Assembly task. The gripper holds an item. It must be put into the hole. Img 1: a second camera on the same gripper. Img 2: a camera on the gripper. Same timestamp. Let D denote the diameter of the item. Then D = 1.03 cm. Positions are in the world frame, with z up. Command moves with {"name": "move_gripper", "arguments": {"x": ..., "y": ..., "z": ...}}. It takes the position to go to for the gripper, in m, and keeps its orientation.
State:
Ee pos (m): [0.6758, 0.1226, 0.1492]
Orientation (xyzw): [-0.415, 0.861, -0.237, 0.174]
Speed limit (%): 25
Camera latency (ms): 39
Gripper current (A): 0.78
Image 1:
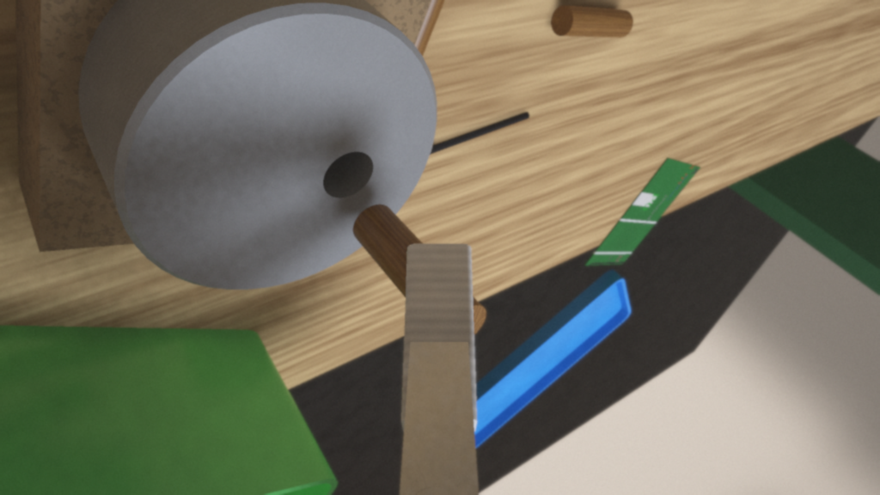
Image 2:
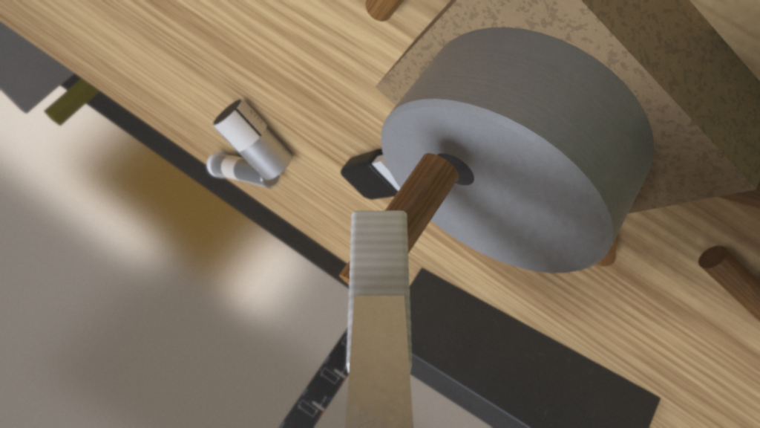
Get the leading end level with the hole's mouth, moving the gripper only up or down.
{"name": "move_gripper", "arguments": {"x": 0.6758, "y": 0.1226, "z": 0.1423}}
